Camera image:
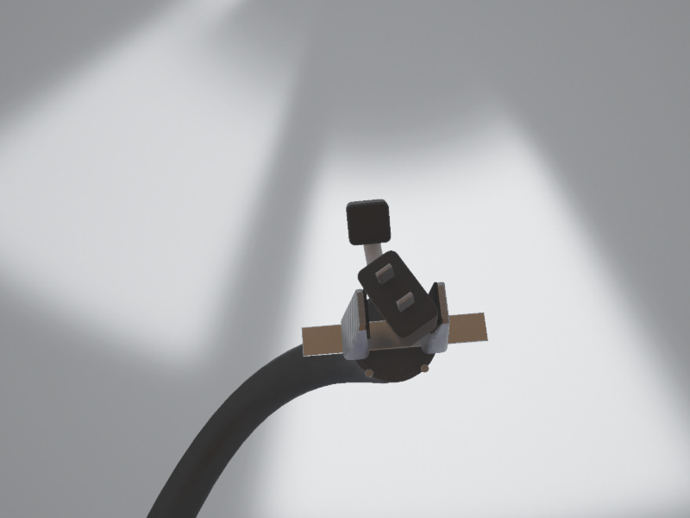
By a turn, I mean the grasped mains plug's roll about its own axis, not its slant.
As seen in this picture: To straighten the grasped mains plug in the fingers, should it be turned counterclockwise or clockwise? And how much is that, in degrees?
clockwise, 30°
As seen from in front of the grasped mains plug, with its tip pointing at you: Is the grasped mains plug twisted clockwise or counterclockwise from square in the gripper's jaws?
counterclockwise
